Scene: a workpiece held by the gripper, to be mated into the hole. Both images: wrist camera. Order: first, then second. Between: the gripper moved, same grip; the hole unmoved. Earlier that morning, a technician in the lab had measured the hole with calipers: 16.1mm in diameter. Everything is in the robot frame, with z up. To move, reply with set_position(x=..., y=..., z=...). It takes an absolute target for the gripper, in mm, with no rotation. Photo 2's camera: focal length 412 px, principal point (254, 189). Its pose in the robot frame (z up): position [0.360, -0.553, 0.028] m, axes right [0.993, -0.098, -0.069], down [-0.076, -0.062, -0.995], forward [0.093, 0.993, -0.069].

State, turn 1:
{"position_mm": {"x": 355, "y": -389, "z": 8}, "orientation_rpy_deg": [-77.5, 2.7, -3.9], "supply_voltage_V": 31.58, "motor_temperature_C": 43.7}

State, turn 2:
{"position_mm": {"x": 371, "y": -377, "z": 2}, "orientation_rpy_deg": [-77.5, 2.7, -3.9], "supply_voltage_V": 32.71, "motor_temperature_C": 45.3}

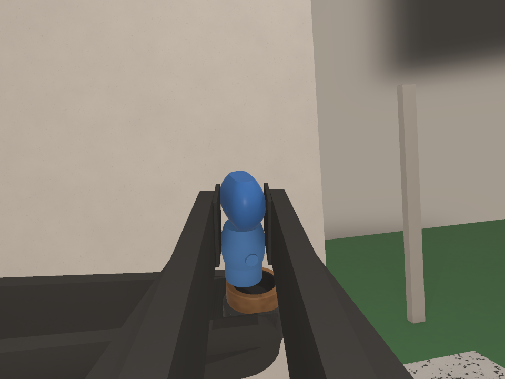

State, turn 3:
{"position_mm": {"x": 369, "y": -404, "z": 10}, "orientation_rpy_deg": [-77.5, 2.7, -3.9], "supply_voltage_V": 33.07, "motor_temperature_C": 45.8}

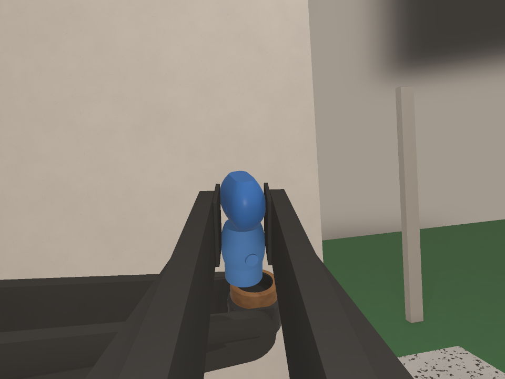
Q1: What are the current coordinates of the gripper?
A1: {"x": 369, "y": -404, "z": 10}
